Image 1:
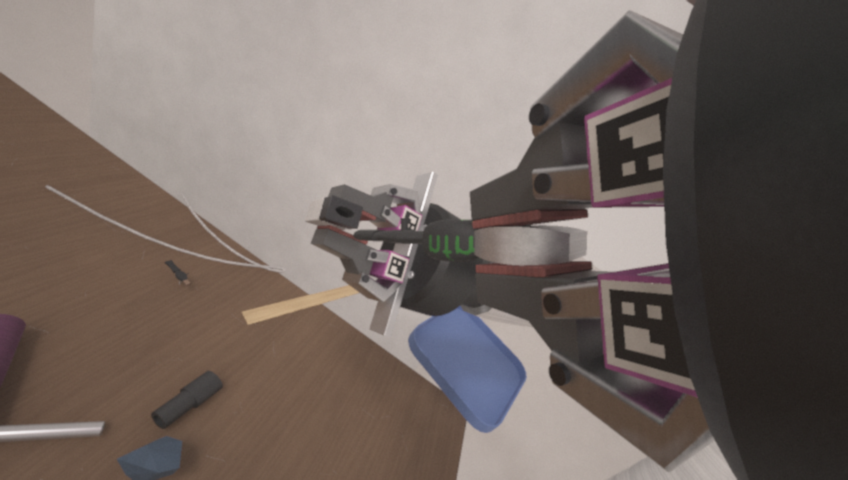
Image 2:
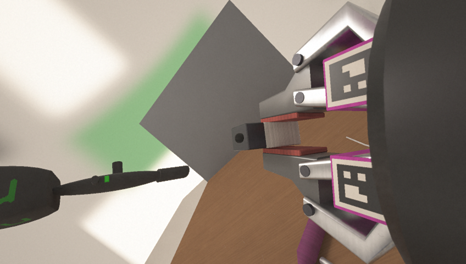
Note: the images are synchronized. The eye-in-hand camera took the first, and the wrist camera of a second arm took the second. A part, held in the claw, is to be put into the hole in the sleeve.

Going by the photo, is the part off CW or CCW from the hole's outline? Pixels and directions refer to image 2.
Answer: It's off 19° CCW.
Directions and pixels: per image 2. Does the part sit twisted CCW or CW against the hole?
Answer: It sits twisted 19° CCW.
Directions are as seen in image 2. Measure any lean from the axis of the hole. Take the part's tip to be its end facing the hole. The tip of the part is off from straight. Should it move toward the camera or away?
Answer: toward
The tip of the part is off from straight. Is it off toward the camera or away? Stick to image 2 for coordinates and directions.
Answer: away
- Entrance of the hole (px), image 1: (345, 212)
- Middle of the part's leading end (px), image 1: (362, 234)
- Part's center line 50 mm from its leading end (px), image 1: (454, 239)
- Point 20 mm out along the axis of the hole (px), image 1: (363, 209)
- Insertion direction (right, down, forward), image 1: [-0.62, 0.01, 0.78]
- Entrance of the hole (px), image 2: (238, 138)
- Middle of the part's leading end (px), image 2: (185, 171)
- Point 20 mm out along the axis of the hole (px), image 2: (201, 141)
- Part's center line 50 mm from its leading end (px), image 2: (20, 196)
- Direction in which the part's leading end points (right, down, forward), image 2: [0.81, -0.02, 0.58]
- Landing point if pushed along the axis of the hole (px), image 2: (240, 163)
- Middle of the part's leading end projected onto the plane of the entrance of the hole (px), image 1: (337, 235)
